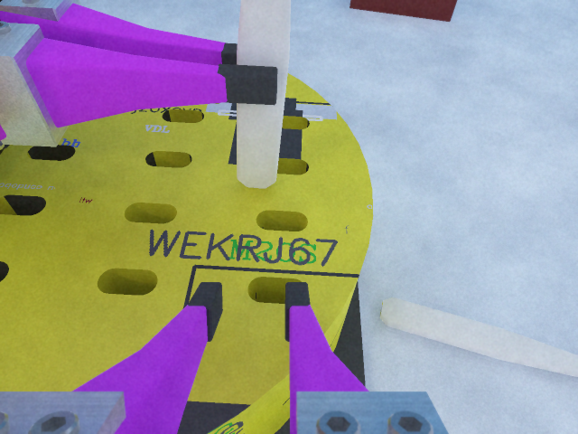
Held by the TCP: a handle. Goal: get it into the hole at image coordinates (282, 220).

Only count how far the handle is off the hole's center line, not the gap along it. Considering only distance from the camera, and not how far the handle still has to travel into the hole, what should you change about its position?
Move it closer to the camera
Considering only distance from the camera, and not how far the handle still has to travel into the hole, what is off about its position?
It is too far from the camera
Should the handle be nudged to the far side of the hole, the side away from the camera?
No
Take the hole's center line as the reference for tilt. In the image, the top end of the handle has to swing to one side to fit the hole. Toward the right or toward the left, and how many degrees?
Toward the left, 3°
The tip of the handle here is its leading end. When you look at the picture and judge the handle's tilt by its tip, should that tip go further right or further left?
The tip should go further right.
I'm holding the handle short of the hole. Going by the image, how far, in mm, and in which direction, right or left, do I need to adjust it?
10.2 mm, right
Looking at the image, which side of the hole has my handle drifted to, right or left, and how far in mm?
Left, 10.2 mm
